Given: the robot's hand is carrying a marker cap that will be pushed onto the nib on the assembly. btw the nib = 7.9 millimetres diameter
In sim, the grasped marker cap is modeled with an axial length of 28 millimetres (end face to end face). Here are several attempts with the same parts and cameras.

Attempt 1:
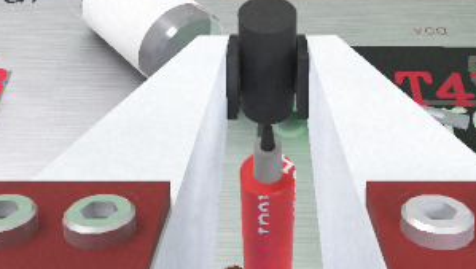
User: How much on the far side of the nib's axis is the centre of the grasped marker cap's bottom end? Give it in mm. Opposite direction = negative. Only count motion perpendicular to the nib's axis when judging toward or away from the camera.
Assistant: 0

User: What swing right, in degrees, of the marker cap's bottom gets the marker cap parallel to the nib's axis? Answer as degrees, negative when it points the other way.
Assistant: 0

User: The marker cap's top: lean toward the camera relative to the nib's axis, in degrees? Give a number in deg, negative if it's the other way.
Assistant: 0

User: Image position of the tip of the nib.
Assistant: [267, 127]

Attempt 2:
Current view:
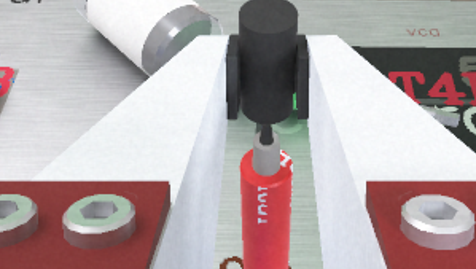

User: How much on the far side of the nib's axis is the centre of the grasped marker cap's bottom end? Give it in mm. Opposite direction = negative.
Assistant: -8

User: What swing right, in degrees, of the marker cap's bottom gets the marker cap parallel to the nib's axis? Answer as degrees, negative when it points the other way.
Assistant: 0

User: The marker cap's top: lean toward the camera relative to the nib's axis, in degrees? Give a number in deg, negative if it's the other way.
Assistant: 0

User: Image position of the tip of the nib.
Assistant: [266, 122]
